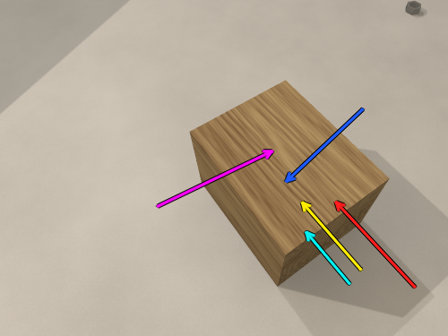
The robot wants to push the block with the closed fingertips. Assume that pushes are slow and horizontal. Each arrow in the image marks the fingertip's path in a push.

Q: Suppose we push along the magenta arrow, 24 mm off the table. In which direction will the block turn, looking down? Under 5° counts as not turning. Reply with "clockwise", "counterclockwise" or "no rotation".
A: clockwise
